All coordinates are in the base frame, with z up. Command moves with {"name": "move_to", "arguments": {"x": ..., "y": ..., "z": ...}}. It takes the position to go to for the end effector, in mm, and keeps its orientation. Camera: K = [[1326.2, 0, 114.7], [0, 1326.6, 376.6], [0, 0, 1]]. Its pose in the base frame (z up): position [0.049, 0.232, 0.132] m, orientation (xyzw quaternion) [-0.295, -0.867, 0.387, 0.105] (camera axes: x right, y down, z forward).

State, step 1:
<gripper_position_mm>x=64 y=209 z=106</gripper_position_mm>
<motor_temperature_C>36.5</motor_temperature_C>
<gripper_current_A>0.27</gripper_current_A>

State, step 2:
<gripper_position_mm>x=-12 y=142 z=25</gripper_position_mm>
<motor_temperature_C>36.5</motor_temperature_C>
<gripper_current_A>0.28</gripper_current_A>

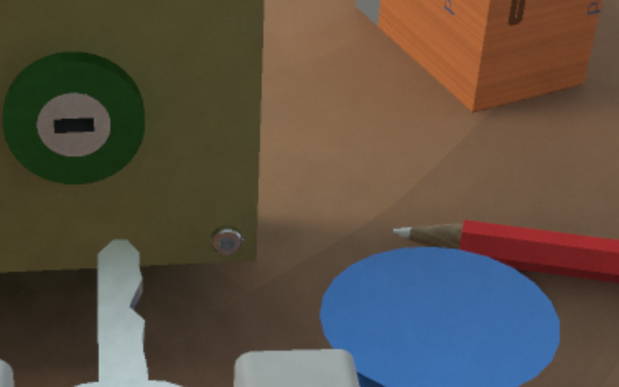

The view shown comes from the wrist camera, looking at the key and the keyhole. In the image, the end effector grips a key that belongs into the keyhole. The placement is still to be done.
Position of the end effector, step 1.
x=64 y=209 z=106
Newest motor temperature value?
36.5 C
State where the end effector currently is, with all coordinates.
x=-12 y=142 z=25
